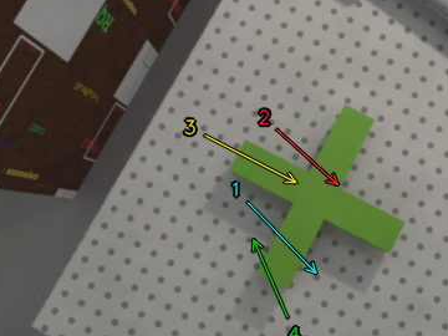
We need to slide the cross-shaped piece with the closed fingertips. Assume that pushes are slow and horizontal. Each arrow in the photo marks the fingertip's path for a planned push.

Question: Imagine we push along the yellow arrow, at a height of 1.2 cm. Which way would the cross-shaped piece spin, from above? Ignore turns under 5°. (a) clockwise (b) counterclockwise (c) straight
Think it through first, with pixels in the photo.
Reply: The push goes from [205, 135] to [295, 182].
In the photo, it goes mostly right.
The center of mass is at [315, 196].
The push's line passes through the center of mass.
Pushing right, through the center of mass, slides it with almost no turn.
Answer: c
